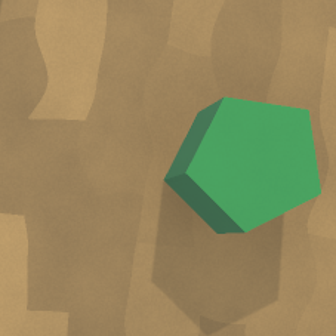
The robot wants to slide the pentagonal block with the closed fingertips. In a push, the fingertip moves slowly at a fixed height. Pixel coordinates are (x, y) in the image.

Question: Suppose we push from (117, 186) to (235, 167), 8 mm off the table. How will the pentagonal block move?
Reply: It slides along with almost no turn.

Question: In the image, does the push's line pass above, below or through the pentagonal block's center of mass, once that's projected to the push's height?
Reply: Through it

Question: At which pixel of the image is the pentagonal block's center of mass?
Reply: (241, 165)
